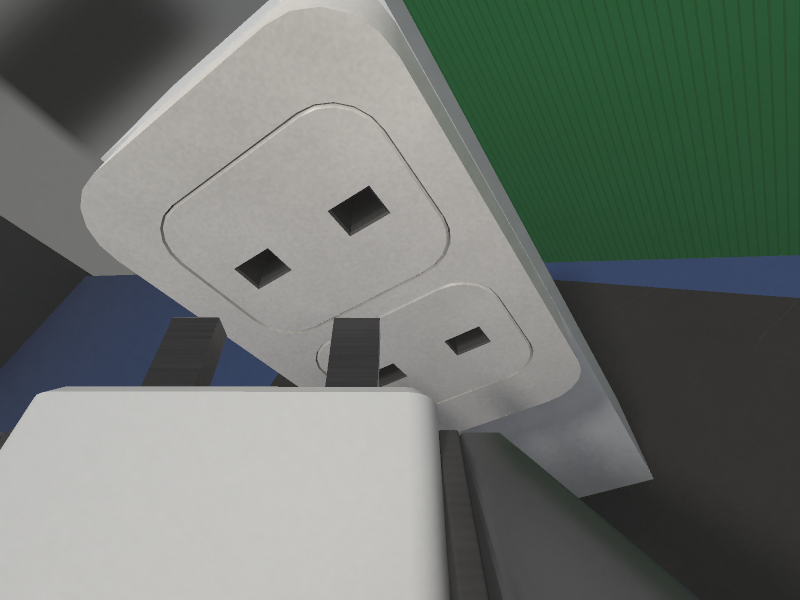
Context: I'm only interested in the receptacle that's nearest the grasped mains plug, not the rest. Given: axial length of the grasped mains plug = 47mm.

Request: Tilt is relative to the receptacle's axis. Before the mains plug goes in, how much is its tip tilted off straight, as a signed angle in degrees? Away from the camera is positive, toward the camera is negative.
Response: -3°

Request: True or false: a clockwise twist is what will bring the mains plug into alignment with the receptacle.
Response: False

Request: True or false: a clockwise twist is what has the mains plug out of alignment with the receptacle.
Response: True

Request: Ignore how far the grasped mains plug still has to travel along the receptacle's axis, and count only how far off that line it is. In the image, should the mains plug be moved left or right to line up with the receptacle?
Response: Right

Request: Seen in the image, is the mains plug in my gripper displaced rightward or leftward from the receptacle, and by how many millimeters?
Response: Leftward, 2 mm
